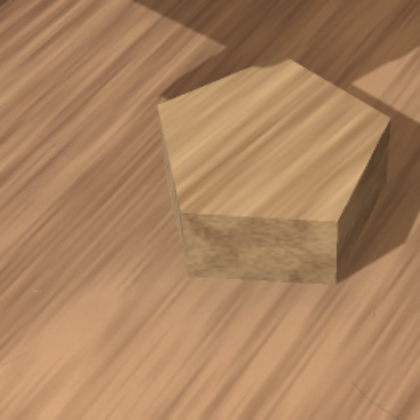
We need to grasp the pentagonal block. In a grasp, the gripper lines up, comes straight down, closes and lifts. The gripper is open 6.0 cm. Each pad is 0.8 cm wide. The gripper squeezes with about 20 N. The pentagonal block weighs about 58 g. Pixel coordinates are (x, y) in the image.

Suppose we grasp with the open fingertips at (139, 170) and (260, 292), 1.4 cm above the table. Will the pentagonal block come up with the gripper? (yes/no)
no
